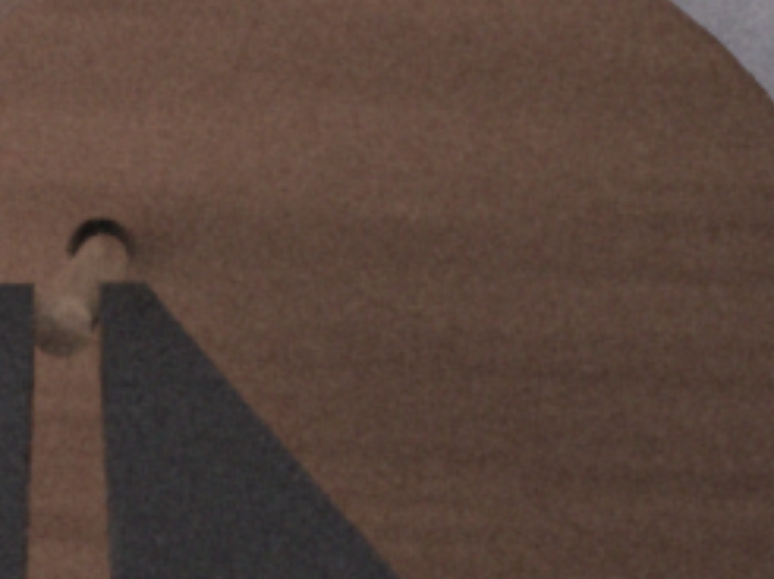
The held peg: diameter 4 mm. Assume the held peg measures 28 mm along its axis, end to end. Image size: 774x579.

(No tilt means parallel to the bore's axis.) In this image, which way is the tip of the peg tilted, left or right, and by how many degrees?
Right, 6 degrees
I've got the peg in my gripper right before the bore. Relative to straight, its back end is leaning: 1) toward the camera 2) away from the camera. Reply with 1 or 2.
1
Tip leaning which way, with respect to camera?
Away from the camera.
